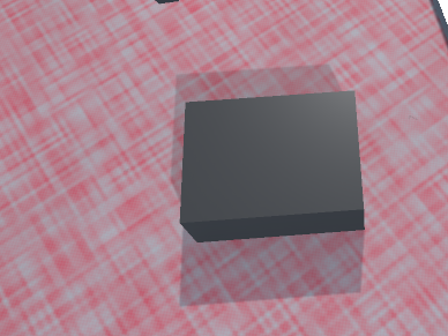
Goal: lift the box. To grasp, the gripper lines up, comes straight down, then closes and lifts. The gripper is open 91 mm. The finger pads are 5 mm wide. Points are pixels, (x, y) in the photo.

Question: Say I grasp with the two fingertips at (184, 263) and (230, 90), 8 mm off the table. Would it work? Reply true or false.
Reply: true
